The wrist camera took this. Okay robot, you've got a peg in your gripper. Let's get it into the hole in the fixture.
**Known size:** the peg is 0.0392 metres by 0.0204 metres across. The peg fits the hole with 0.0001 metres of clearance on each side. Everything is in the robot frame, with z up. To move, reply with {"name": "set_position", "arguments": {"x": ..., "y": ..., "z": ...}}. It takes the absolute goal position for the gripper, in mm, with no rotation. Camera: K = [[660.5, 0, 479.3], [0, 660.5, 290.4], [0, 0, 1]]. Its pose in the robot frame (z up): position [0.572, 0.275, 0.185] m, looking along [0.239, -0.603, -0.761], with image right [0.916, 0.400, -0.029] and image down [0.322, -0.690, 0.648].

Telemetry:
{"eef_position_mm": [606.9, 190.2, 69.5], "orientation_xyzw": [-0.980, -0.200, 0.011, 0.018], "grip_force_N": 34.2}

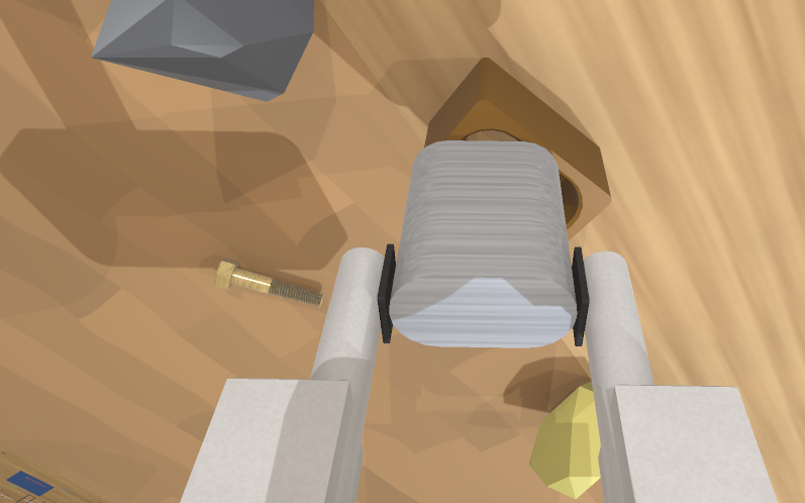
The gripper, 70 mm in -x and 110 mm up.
{"name": "set_position", "arguments": {"x": 536.9, "y": 190.2, "z": 179.5}}
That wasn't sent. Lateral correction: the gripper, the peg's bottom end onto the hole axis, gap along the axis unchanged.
{"name": "set_position", "arguments": {"x": 616.8, "y": 188.9, "z": 69.5}}
